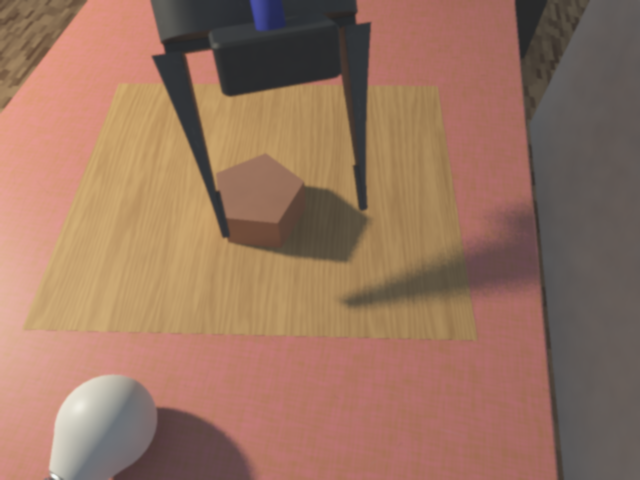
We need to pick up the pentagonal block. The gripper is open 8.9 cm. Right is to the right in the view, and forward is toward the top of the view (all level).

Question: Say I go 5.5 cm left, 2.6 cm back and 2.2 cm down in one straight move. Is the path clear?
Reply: Yes.
